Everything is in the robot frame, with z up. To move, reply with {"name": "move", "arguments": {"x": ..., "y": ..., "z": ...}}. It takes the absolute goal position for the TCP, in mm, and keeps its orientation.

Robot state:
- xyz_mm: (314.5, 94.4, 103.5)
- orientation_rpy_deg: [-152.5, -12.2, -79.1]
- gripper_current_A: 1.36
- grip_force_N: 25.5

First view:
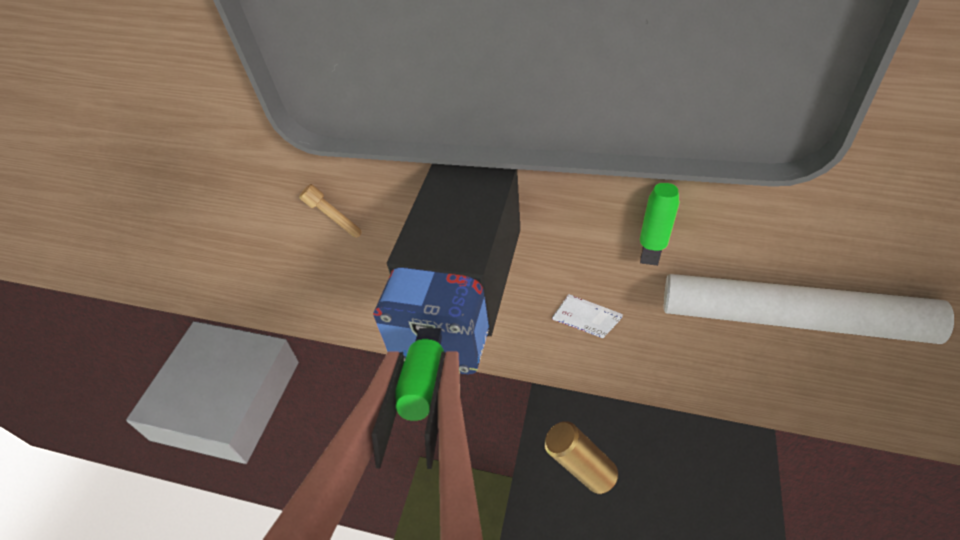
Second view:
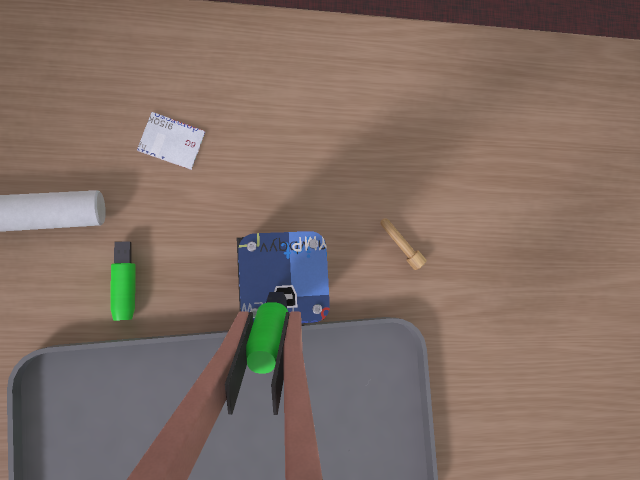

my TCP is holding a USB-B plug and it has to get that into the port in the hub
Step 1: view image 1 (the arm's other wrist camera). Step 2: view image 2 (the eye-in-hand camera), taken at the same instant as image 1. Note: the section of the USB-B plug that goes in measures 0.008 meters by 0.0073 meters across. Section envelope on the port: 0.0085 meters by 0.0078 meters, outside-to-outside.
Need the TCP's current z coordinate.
103.5
